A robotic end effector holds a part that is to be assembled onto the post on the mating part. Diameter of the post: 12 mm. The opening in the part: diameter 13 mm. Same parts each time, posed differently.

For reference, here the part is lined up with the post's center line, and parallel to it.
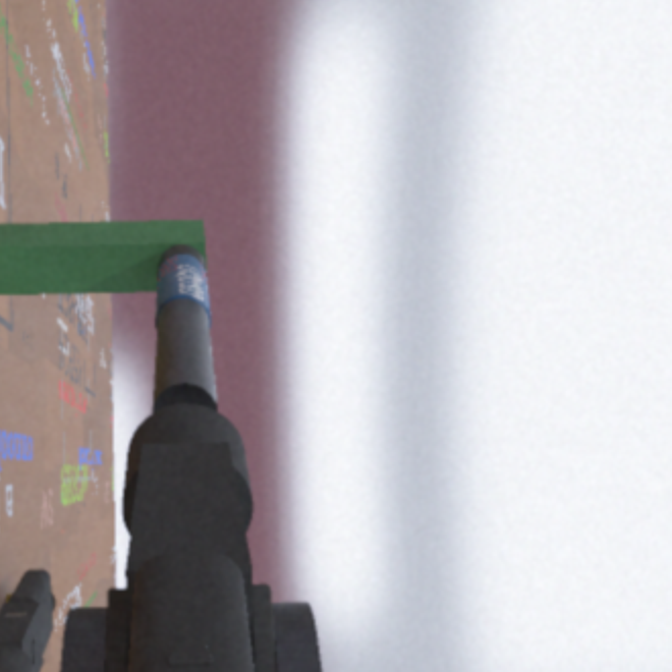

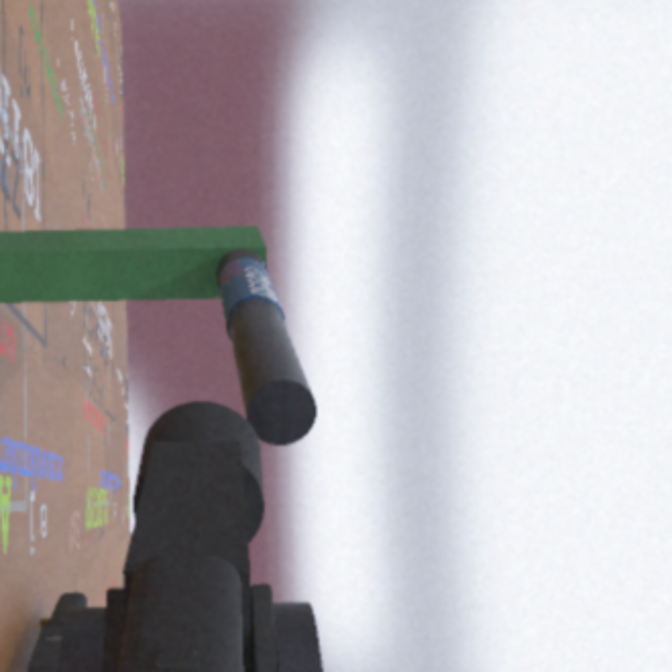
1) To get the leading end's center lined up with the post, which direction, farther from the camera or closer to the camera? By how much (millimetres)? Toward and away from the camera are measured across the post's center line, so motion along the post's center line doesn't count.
closer, 2.0 mm
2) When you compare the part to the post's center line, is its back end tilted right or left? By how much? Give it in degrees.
left, 4 degrees
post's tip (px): (281, 413)
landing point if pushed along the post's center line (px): (200, 438)
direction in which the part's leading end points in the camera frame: [0.04, -0.46, 0.89]

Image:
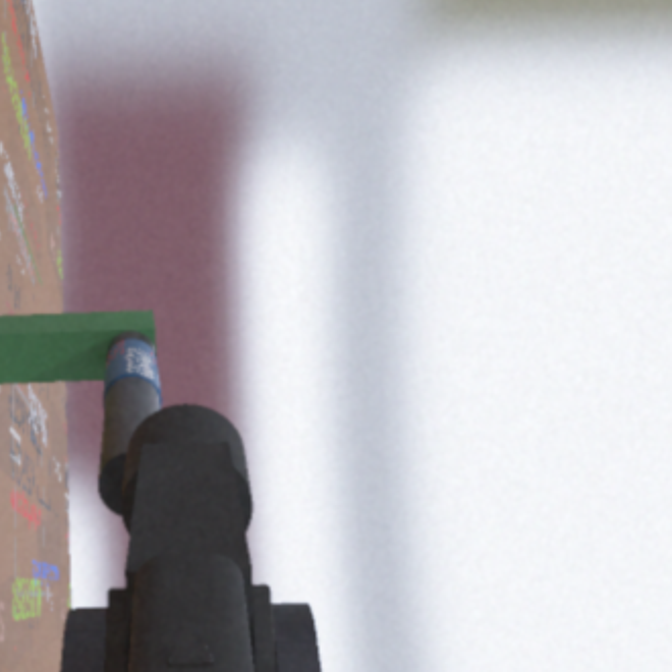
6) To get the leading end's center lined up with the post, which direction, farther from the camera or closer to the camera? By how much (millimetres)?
farther, 5.0 mm
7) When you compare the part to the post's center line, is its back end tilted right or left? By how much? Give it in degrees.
left, 4 degrees
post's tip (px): (133, 485)
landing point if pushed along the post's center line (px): (185, 452)
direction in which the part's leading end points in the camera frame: [-0.02, -0.45, 0.89]

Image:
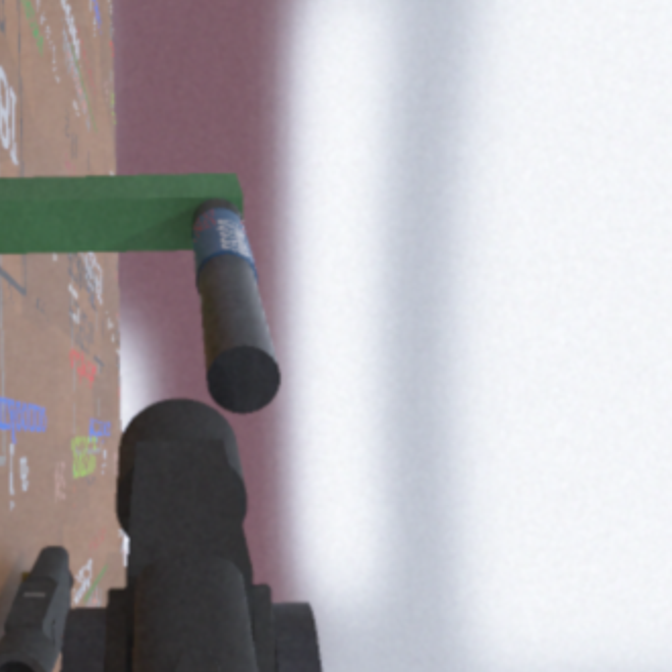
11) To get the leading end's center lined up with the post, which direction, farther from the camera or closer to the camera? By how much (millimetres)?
closer, 9.7 mm
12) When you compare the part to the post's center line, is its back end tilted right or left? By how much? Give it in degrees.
right, 2 degrees
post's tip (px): (243, 380)
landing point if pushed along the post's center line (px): (178, 439)
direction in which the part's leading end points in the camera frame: [-0.05, -0.47, 0.88]

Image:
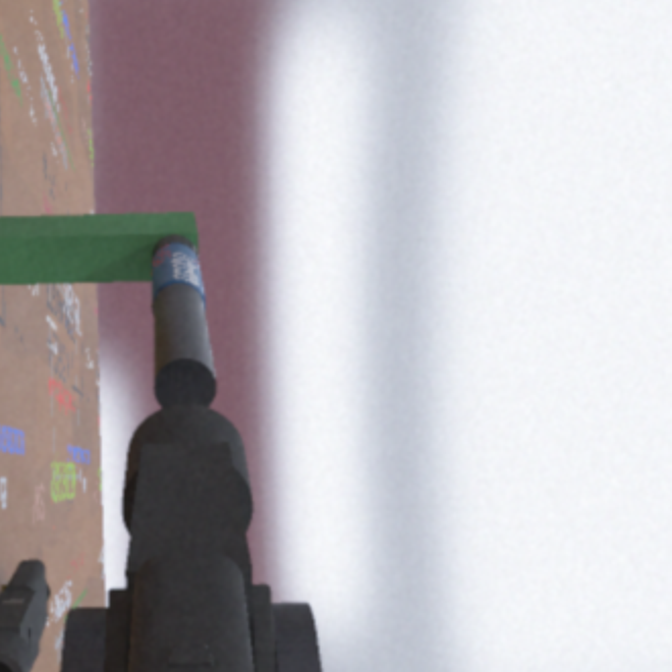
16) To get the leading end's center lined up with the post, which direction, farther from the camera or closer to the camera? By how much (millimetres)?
closer, 1.8 mm
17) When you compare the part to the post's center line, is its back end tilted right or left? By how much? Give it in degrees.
left, 1 degree
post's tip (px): (185, 388)
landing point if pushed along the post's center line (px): (181, 397)
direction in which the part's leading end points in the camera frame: [-0.02, -0.45, 0.89]
